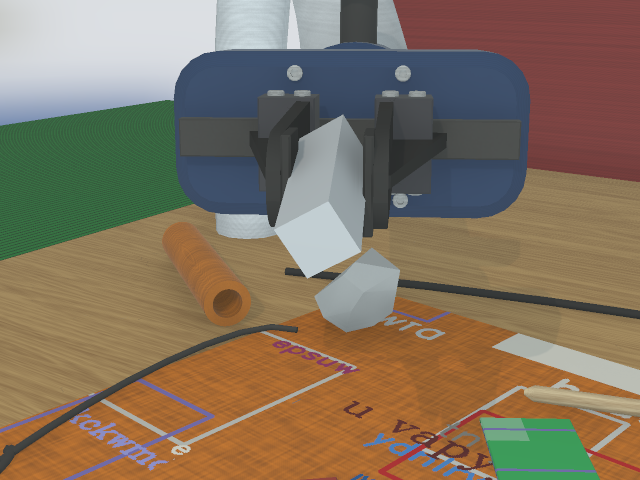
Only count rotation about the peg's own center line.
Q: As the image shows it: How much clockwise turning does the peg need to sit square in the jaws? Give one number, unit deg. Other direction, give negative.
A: 30
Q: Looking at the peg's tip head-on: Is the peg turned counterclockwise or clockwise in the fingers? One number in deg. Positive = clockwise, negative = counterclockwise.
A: -30
